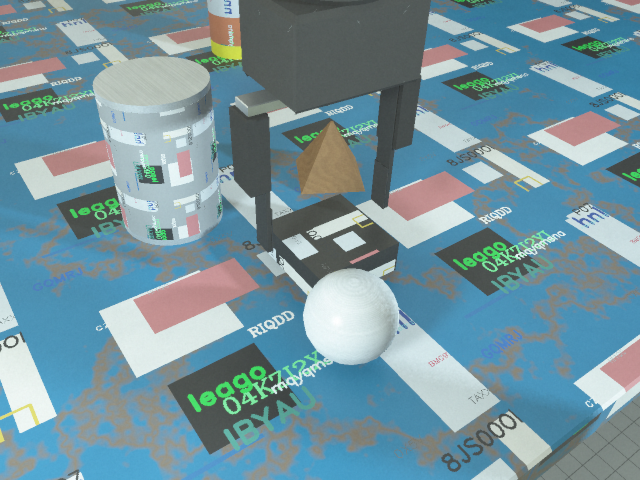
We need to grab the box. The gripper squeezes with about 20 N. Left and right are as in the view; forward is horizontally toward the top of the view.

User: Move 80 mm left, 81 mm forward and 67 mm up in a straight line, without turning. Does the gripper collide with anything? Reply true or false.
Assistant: true
